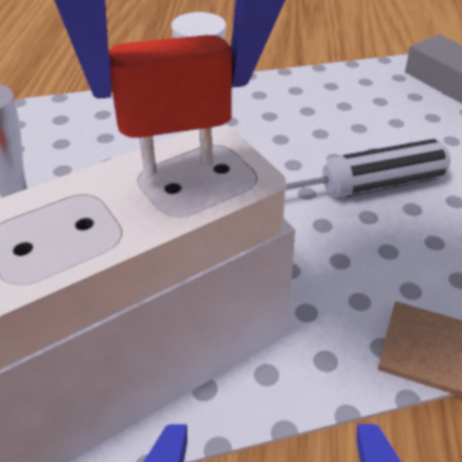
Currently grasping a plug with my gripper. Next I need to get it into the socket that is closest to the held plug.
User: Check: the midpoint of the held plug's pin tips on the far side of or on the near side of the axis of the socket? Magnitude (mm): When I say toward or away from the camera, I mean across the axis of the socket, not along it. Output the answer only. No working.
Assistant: 0.4 mm to the near side
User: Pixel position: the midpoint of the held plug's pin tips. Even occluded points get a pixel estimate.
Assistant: (179, 168)
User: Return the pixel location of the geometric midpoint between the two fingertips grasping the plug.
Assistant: (171, 87)
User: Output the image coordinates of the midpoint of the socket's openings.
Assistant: (197, 178)
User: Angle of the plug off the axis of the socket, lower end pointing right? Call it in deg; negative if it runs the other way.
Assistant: -0.3
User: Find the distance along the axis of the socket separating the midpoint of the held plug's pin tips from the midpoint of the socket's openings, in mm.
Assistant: 5.2
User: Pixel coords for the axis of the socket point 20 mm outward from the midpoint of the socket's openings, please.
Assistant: (194, 130)
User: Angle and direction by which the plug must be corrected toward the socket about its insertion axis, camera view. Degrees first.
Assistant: 17.5° counterclockwise
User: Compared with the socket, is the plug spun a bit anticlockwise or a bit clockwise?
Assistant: clockwise
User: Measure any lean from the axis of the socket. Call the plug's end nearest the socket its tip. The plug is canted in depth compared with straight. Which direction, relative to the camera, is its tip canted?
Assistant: Toward the camera
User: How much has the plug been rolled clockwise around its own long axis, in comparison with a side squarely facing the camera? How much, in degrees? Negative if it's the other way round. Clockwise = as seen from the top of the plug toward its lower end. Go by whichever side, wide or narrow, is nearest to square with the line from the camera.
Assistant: -8.3
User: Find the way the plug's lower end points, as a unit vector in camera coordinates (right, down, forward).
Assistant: [-0.03, 0.78, 0.62]
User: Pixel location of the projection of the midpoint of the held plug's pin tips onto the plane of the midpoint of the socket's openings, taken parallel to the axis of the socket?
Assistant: (180, 180)
